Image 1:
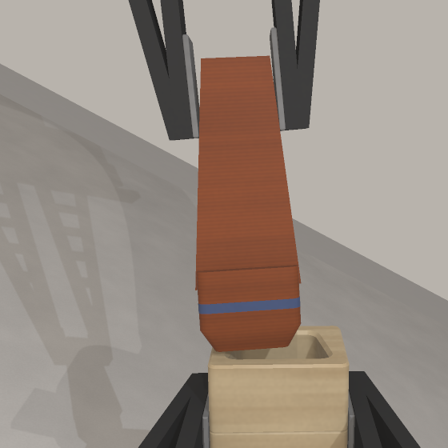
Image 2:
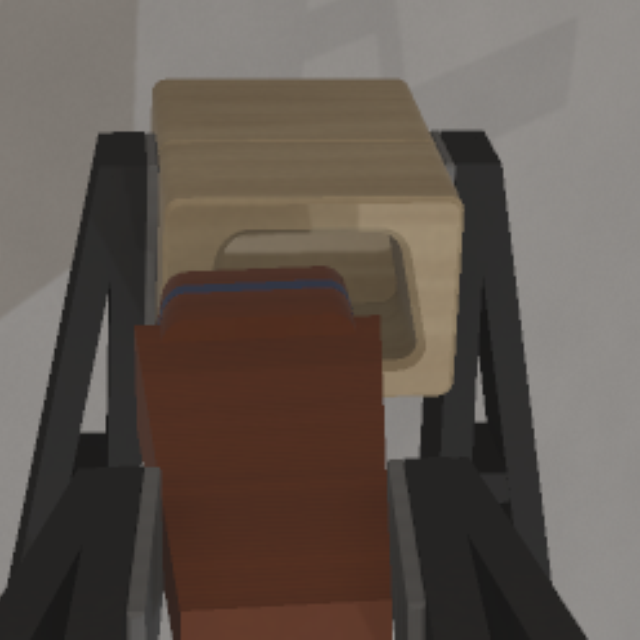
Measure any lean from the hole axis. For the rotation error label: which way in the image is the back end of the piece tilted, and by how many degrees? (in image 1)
Left, 2.7°
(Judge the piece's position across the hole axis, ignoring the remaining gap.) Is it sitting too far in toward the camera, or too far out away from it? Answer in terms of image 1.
Too far in toward the camera
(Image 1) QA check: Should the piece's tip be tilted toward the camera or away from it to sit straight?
The tip should be tilted 5.9° away from the camera.
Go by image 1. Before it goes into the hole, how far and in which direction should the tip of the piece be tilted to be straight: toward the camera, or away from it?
5.9° away from the camera
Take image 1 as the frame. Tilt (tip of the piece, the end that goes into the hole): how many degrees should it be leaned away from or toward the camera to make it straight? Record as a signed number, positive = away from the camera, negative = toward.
5.9°
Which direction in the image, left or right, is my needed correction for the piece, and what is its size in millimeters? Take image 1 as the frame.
Right, 4.4 mm
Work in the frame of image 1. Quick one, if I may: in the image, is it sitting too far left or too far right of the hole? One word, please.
left
